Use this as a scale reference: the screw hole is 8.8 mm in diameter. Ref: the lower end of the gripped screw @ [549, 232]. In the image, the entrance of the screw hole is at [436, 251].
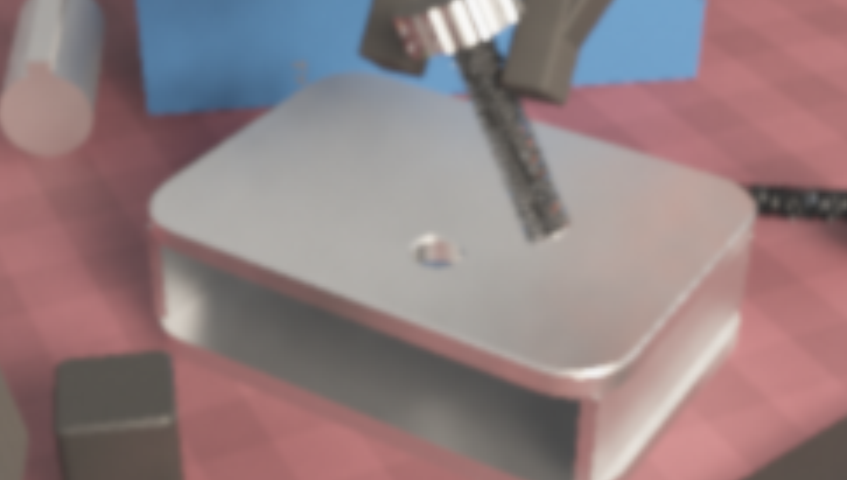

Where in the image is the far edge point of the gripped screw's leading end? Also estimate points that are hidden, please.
[550, 223]
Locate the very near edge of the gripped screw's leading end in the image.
[547, 241]
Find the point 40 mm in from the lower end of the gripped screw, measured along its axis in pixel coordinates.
[456, 5]
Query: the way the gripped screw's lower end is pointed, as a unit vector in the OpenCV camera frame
[0.39, 0.86, 0.34]
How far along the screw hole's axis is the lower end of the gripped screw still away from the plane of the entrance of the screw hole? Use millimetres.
15.9 mm
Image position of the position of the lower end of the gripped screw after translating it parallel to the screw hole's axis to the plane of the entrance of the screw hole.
[544, 311]
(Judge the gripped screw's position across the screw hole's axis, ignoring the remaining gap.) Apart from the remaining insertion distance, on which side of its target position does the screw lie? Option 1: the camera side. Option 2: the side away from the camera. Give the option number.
1
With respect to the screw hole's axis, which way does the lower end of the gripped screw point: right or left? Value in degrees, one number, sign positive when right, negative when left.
24
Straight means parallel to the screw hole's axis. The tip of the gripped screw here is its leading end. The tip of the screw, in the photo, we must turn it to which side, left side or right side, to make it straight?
left
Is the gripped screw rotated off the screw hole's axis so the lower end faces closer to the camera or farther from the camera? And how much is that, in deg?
closer, 13°
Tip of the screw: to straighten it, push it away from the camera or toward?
Away
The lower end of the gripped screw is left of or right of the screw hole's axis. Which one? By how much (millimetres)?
right, 18.8 mm
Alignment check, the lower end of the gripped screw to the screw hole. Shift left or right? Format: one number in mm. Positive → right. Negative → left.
-18.8
